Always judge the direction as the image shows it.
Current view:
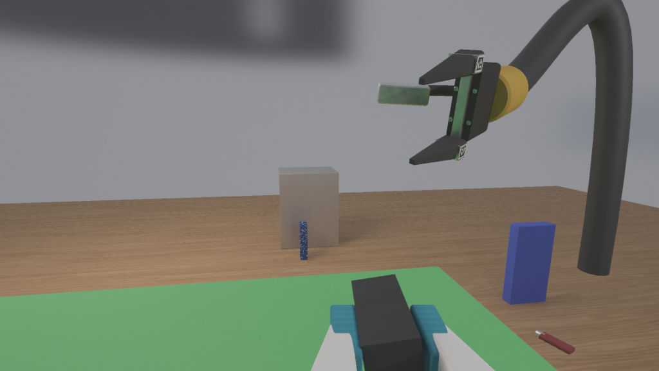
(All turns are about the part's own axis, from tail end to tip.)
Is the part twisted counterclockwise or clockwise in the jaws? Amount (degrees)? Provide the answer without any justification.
Counterclockwise, 10°
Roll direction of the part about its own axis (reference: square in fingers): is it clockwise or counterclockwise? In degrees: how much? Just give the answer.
Counterclockwise, 10°
